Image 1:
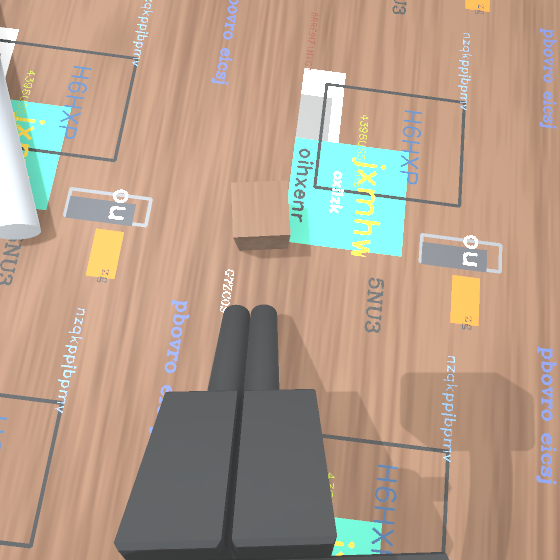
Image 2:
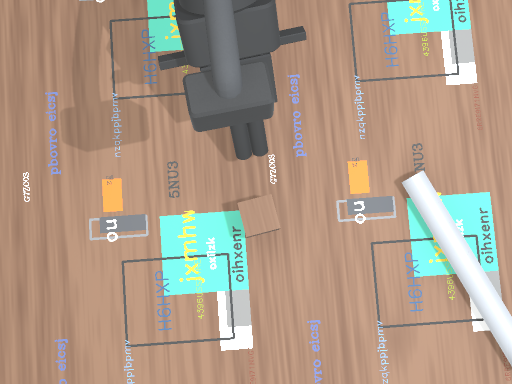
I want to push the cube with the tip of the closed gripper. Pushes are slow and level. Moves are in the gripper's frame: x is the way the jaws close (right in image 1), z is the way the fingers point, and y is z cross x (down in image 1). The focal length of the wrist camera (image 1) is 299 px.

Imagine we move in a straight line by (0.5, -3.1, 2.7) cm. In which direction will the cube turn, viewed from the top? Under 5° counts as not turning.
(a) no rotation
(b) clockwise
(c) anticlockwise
a

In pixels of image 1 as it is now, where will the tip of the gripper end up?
(261, 233)

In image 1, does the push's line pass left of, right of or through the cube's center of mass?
Through it

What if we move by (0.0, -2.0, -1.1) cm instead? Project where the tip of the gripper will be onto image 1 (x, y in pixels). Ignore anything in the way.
(247, 300)
